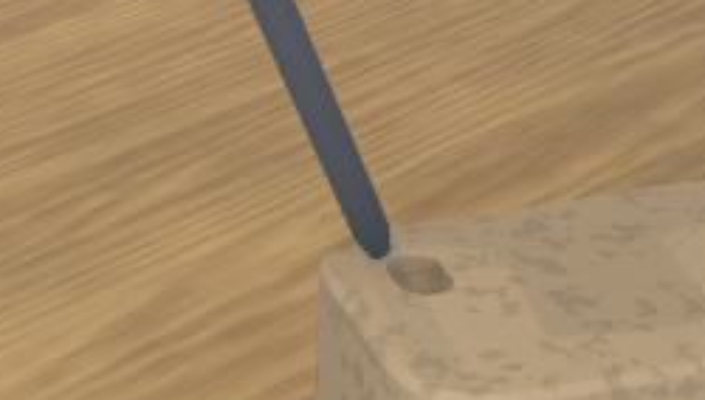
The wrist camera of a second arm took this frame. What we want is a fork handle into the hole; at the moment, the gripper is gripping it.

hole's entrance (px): (419, 275)
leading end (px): (378, 247)
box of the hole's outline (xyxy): [385, 256, 453, 294]
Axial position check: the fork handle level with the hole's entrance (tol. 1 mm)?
yes
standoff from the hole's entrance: 0.8 mm
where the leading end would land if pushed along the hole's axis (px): (378, 253)
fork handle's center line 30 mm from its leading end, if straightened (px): (394, 21)
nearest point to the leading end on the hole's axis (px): (420, 269)
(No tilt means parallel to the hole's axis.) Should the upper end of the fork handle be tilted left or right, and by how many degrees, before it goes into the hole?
Right, 22 degrees
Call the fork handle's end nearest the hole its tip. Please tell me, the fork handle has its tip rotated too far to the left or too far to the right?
Too far to the right.
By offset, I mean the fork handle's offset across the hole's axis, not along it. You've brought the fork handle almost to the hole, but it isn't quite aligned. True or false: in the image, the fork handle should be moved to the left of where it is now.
False
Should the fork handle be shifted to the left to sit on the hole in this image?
No
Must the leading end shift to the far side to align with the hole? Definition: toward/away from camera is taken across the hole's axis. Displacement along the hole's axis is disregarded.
no
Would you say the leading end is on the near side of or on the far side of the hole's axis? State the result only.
far side
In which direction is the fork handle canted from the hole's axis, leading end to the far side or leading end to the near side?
far side
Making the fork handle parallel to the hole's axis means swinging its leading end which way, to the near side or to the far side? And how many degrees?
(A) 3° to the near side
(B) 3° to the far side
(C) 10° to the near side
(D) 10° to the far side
C
